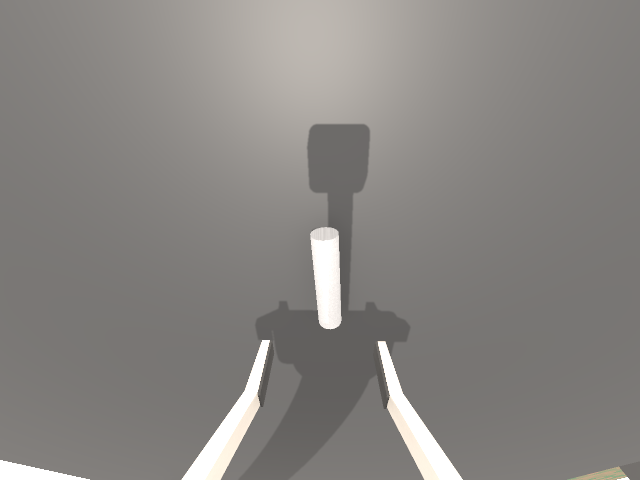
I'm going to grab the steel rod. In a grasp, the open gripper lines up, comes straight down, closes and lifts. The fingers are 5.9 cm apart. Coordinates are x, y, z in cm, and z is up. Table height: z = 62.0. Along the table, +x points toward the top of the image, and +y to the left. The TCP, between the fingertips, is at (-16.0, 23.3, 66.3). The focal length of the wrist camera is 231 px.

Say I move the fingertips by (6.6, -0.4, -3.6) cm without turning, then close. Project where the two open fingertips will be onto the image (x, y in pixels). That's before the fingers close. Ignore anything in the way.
(280, 219) and (381, 219)

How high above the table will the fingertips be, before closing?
0.7 cm

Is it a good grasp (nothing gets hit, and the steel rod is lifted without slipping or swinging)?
No

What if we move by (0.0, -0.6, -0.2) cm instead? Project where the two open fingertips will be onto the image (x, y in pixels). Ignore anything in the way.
(283, 343) and (383, 344)

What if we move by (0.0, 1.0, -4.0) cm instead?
(270, 297) and (350, 298)
